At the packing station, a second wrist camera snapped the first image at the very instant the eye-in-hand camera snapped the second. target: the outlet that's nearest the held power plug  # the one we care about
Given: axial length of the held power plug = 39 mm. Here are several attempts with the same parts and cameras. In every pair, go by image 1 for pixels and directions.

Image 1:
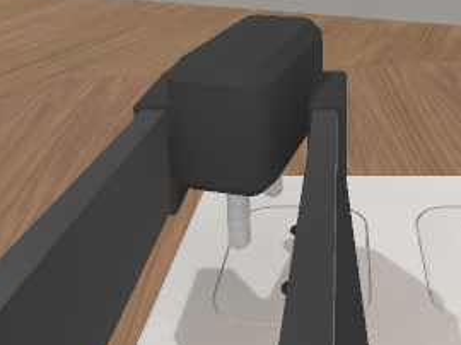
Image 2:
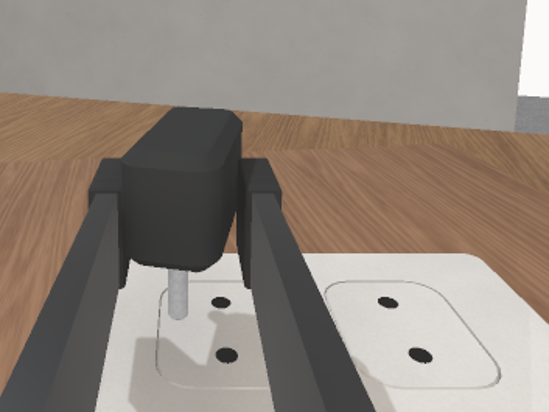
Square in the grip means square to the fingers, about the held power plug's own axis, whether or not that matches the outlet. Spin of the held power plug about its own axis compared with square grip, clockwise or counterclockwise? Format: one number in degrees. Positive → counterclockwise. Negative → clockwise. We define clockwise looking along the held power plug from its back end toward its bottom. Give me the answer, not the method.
-13
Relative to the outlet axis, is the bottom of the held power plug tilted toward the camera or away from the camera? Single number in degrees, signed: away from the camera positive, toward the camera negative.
0
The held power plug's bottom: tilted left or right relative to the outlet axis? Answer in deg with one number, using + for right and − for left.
0
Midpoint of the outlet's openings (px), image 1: (297, 256)
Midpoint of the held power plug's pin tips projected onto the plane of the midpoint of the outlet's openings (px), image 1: (258, 254)
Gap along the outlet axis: 9.0 mm

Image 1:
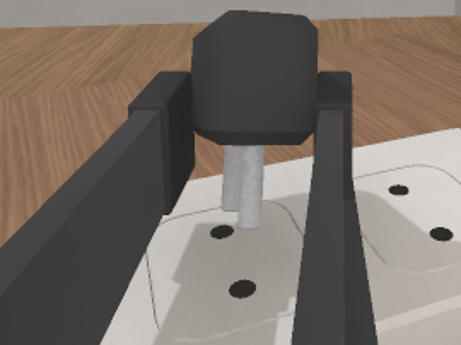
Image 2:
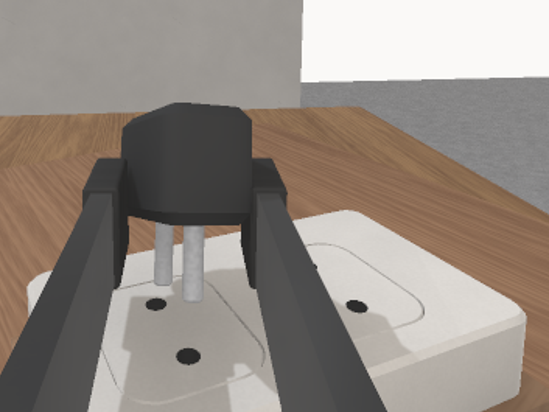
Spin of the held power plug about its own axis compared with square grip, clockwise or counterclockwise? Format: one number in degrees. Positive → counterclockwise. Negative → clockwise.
21
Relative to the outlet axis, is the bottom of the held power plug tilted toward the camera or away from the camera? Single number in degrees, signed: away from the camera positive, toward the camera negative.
-21
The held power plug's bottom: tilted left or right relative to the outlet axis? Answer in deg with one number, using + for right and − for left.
-6
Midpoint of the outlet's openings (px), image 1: (231, 258)
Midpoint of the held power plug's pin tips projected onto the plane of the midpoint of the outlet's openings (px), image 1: (240, 248)
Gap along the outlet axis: 6.5 mm
